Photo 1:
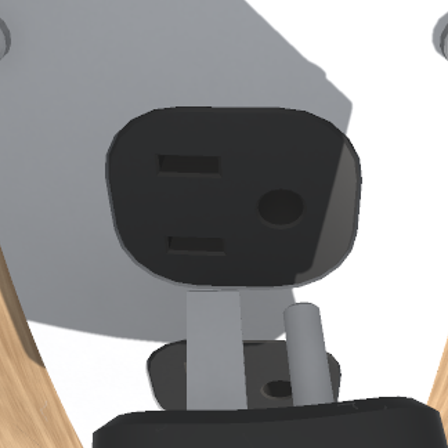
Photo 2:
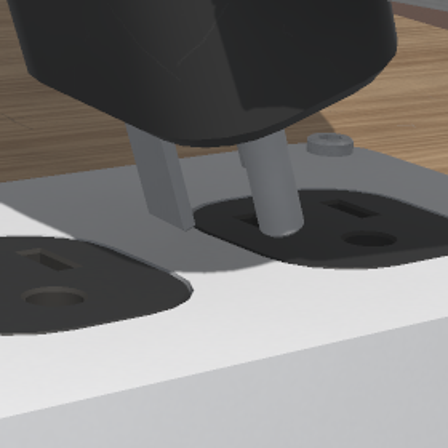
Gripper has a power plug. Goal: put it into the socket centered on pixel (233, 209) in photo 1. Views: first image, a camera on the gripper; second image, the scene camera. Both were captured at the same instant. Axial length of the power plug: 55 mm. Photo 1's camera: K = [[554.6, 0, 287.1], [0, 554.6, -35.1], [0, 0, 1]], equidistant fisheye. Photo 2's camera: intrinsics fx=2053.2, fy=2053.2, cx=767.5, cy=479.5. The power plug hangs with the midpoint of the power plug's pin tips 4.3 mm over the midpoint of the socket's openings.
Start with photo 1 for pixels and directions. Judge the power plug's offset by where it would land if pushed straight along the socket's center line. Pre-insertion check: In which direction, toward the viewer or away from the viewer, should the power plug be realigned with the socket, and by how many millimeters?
Toward the viewer, 14.1 mm

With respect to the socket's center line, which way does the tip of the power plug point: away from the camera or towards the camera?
Towards

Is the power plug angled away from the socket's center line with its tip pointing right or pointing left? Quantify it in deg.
5° left

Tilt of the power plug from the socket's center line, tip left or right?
Left
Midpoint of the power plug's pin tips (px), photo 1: [255, 310]
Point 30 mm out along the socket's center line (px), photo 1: [218, 415]
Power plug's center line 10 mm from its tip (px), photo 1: [261, 379]
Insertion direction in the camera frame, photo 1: [-0.04, -0.21, 0.98]
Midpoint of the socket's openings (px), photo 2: [335, 226]
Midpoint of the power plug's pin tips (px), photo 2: [248, 212]
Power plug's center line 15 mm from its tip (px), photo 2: [219, 87]
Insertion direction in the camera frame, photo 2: [-0.10, 0.92, 0.37]
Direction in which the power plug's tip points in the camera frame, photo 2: [0.05, 0.79, 0.61]
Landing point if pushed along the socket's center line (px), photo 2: [248, 249]
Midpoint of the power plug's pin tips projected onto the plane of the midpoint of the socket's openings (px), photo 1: [256, 288]
